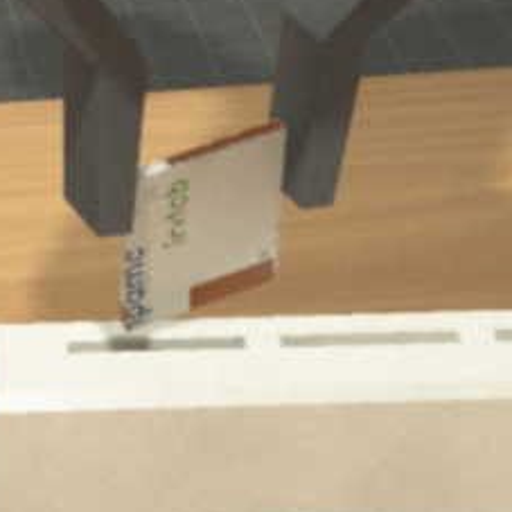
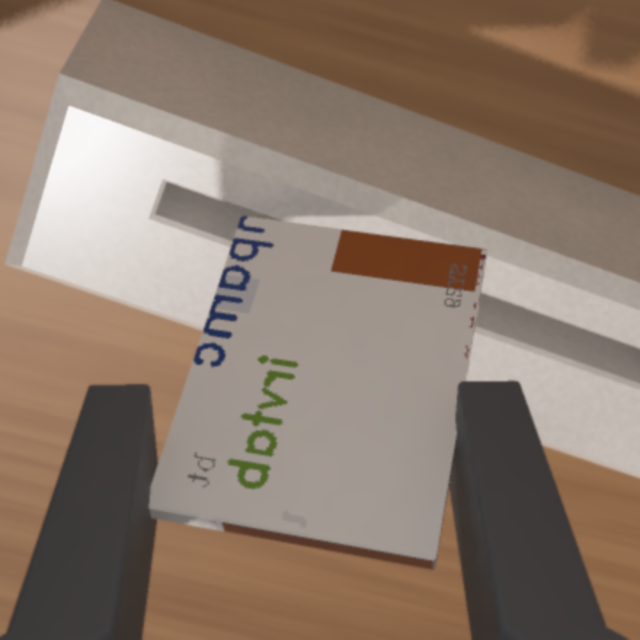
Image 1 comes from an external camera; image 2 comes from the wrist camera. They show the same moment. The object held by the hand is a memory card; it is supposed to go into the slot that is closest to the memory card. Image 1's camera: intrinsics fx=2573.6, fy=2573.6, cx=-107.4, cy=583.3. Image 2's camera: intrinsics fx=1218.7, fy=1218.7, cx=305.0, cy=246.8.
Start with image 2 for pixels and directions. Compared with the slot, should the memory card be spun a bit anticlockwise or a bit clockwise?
clockwise
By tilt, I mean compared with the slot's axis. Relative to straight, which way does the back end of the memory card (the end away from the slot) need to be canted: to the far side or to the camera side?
Camera side
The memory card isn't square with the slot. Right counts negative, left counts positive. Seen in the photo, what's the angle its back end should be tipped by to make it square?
-7°
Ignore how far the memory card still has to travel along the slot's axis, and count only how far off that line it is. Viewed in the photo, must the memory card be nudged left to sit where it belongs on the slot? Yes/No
Yes
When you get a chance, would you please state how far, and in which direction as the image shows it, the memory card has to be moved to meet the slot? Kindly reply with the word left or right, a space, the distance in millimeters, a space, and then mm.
left 7.8 mm
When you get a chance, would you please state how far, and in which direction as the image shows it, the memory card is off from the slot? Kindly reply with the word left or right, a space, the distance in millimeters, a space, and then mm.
right 7.8 mm
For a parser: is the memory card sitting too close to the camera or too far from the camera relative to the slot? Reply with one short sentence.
It is too close to the camera.
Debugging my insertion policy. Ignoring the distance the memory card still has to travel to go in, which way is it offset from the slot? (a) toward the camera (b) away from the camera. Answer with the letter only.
a
